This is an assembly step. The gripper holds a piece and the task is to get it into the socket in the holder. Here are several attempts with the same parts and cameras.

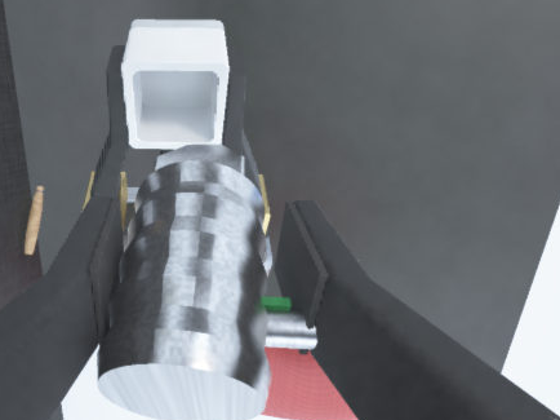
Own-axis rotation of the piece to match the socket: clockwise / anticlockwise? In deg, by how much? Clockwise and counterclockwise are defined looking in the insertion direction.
Clockwise, 6.1°
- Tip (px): [204, 158]

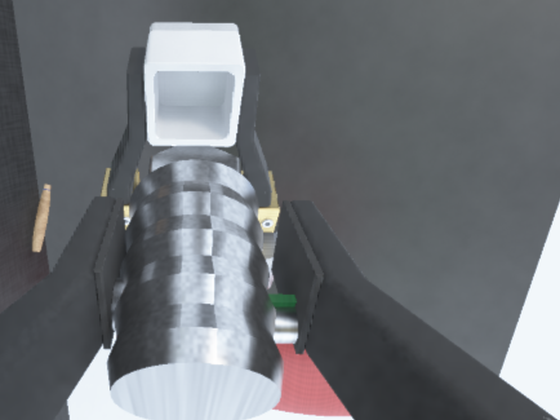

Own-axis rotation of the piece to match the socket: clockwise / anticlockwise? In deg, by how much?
0.0°
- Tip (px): [193, 159]

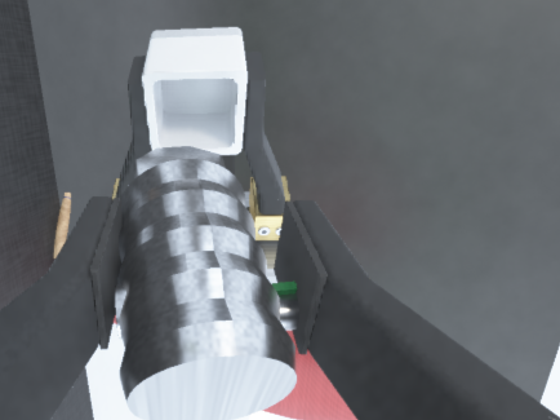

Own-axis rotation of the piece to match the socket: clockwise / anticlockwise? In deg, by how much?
Anticlockwise, 3.6°
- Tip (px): [173, 161]

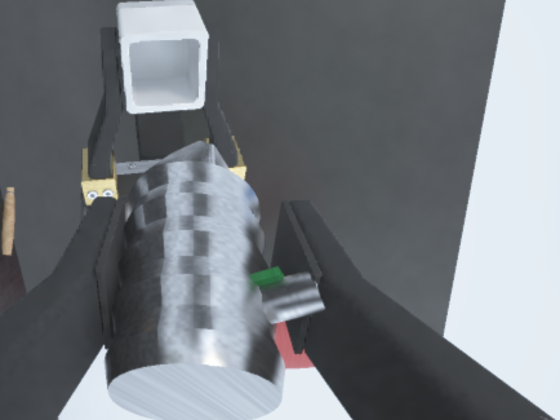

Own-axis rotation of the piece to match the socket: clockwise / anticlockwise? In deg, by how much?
Clockwise, 30.5°
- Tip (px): [193, 159]

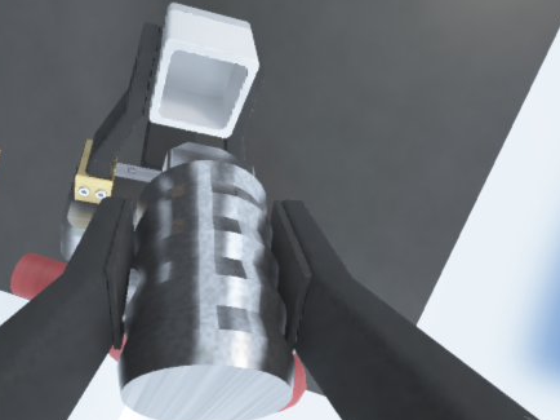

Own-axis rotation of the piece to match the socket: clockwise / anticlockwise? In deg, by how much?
0.0°
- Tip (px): [199, 158]
